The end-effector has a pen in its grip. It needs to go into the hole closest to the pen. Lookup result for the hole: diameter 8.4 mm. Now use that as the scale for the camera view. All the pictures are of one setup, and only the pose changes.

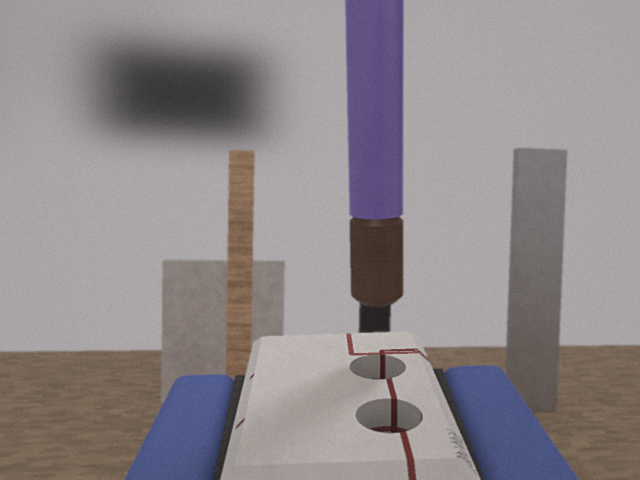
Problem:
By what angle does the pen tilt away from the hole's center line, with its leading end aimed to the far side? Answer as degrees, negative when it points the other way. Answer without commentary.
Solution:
0
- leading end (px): x=376, y=300
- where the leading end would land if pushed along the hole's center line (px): x=377, y=366
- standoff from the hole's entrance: 10 mm

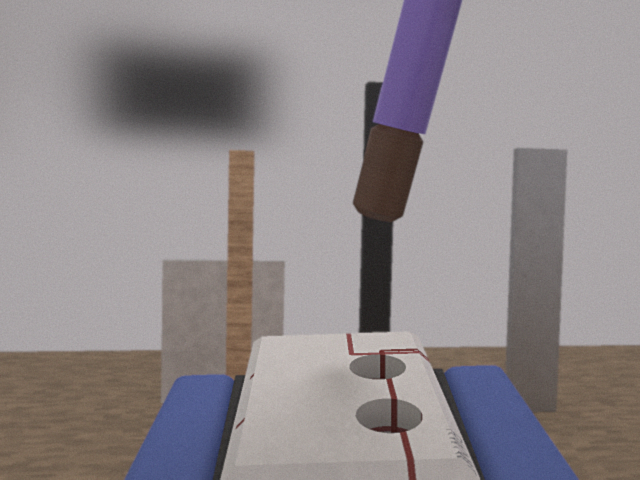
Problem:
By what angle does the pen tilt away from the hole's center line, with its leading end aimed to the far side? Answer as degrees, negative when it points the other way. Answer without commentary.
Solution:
-2
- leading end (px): x=375, y=215
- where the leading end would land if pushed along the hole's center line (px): x=377, y=359
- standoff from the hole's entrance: 22 mm
